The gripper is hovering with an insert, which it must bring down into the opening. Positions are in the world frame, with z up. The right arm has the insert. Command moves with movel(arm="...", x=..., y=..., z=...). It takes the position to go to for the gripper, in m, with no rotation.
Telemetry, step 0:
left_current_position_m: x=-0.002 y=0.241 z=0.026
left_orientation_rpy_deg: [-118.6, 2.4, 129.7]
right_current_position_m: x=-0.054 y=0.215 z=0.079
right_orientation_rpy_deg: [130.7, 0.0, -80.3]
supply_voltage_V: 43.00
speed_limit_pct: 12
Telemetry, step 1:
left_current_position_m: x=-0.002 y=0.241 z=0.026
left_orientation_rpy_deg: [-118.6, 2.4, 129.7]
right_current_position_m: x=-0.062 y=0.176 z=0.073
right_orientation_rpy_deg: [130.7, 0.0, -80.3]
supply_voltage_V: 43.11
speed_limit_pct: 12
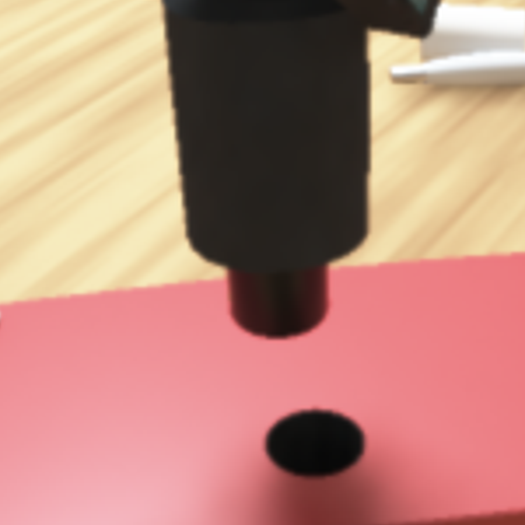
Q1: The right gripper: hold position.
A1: movel(arm="right", x=-0.062, y=0.176, z=0.073)
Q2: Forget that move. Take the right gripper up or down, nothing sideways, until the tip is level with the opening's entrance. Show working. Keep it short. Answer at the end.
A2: Now at x=-0.062 y=0.176 z=0.073
Move by x=0.000 y=0.000 z=-0.017
x: -0.062 + 0.000 = -0.062
y: 0.176 + 0.000 = 0.176
z: 0.073 - 0.017 = 0.056
Answer: movel(arm="right", x=-0.062, y=0.176, z=0.056)
